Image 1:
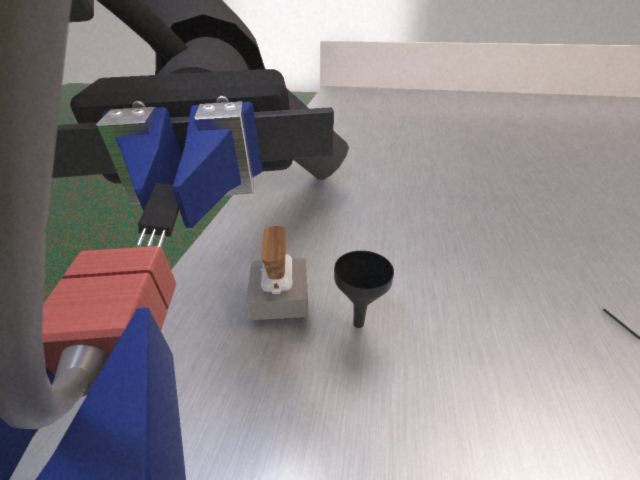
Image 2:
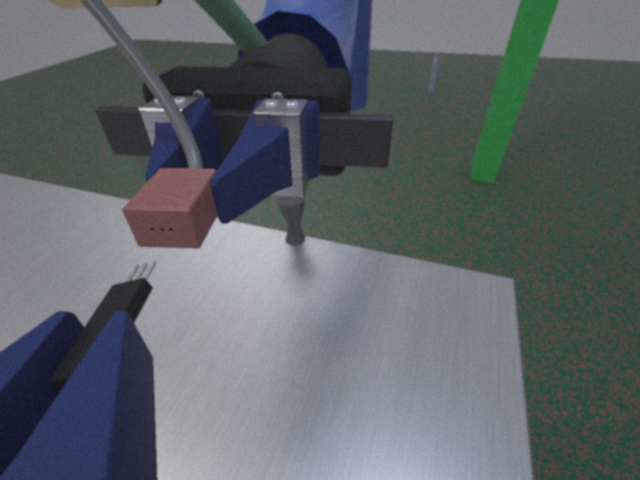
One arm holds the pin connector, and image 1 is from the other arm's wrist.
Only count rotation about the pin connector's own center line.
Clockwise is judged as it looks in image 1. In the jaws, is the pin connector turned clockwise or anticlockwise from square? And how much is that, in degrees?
Clockwise, 16°
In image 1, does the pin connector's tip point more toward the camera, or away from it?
Toward
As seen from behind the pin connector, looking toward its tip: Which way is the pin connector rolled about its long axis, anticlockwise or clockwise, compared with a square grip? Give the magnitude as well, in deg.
Anticlockwise, 16°
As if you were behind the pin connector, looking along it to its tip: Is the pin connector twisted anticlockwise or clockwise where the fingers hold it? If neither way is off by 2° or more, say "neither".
Anticlockwise
